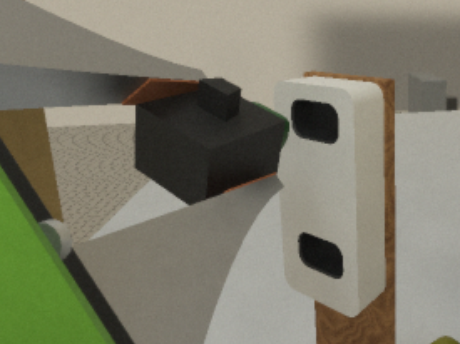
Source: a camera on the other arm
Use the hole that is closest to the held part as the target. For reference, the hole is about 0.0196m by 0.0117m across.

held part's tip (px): (270, 122)
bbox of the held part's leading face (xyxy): [250, 99, 291, 145]
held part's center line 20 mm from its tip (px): (212, 143)
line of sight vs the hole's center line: 48°
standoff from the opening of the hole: 9.3 mm
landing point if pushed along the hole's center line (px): (293, 116)
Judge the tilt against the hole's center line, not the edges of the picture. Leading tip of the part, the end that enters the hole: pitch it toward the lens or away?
Toward the lens
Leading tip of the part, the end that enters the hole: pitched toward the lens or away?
Away
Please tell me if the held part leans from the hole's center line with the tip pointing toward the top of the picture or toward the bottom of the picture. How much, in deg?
6° up
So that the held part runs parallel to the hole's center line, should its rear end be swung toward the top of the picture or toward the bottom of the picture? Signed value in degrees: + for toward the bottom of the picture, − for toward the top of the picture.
-6
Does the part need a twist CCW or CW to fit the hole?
It needs a 19° twist CCW.
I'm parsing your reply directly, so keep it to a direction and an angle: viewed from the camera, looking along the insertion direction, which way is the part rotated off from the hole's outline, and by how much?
clockwise 19°
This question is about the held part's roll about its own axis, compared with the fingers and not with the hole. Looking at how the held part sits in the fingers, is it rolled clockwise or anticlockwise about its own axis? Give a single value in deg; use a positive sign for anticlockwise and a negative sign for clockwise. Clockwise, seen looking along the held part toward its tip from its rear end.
31
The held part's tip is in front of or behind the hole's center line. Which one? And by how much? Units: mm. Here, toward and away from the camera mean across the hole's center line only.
8.7 mm behind
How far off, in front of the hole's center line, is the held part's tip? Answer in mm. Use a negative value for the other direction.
-8.7
